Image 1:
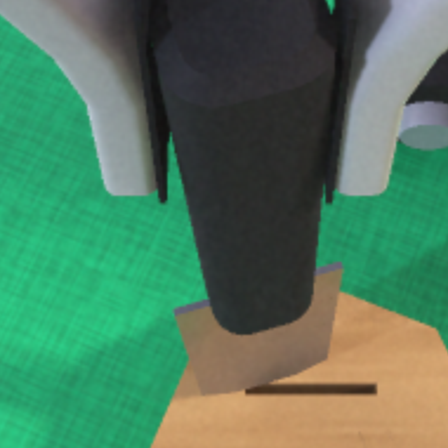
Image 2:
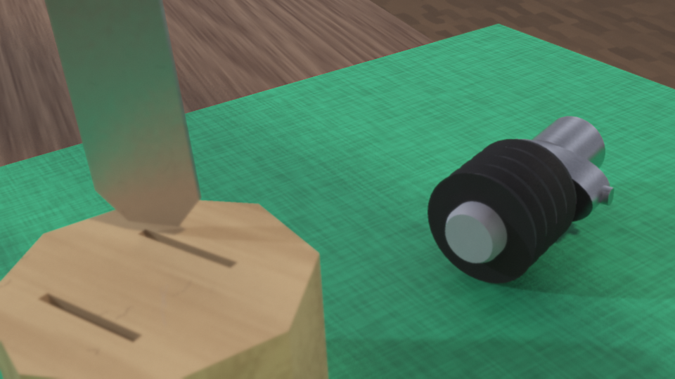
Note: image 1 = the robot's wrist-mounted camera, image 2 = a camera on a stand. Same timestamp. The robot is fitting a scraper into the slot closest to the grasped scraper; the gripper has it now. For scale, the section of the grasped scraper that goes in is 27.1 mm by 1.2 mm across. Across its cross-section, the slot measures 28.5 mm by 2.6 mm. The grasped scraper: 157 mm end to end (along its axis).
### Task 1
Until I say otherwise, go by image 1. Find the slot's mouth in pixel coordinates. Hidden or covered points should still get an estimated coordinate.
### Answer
x=311, y=389

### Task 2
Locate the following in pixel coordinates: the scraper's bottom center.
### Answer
x=264, y=382

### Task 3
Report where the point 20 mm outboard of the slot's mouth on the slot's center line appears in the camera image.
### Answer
x=316, y=365

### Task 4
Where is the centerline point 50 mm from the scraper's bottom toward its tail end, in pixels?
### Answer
x=260, y=324

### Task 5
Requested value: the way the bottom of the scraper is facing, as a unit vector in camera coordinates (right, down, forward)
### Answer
[0.04, 0.42, 0.91]

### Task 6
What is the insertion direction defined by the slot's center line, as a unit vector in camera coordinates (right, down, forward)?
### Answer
[0.01, 0.45, 0.89]

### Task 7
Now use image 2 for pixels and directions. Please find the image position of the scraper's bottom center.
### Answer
x=154, y=223

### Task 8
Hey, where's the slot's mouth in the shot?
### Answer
x=186, y=247

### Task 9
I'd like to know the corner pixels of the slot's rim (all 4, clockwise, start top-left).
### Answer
x=137, y=234, x=145, y=229, x=238, y=262, x=230, y=268

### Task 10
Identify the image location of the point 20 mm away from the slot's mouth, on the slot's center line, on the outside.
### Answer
x=174, y=171

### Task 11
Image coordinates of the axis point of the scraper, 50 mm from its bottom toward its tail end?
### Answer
x=106, y=19

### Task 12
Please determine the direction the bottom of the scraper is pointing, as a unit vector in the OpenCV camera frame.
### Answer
[0.09, 0.86, 0.50]

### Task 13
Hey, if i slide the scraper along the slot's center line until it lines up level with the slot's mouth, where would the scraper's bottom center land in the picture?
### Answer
x=156, y=234

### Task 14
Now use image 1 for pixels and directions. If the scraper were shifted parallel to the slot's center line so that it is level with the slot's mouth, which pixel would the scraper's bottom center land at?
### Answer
x=264, y=386

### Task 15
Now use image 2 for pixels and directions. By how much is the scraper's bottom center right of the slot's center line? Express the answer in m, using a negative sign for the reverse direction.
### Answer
-0.006

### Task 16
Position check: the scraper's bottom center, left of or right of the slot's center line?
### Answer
Left

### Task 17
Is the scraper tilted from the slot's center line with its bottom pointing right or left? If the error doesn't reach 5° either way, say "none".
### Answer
none

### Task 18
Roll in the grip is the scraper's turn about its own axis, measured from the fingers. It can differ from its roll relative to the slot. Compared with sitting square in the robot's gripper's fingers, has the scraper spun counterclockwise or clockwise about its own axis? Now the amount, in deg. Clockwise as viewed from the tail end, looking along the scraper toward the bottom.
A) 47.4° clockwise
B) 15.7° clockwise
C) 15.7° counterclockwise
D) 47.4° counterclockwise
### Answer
C

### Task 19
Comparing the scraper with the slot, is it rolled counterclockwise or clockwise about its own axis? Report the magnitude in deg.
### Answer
Counterclockwise, 15.7°

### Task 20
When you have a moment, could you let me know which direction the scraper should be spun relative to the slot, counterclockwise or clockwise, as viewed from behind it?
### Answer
Clockwise

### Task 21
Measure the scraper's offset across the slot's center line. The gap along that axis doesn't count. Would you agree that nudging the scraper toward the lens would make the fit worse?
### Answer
No
